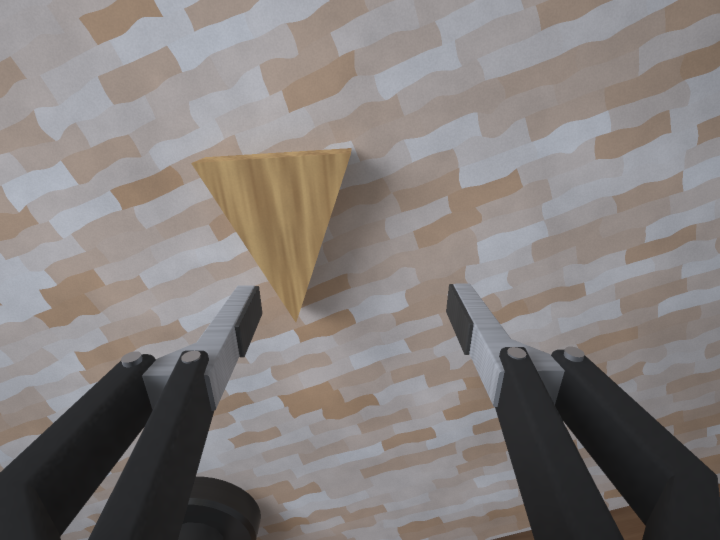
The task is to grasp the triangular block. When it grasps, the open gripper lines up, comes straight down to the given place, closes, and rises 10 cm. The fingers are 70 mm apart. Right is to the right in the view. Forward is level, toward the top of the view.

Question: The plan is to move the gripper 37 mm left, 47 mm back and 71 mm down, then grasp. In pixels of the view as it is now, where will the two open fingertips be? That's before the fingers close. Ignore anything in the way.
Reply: (234, 311) and (351, 309)

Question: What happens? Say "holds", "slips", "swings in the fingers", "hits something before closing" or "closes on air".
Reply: holds
